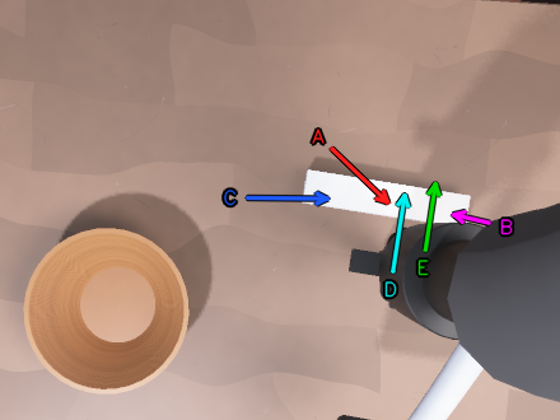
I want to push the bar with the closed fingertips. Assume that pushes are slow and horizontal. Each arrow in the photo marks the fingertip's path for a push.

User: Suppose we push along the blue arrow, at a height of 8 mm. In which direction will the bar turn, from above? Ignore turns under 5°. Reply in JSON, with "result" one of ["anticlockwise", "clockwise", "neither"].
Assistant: {"result": "neither"}

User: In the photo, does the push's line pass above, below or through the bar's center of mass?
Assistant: Through it

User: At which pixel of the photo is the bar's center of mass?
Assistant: (384, 199)

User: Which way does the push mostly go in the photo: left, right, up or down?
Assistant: right

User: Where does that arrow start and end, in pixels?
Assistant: From (247, 197) to (326, 198)
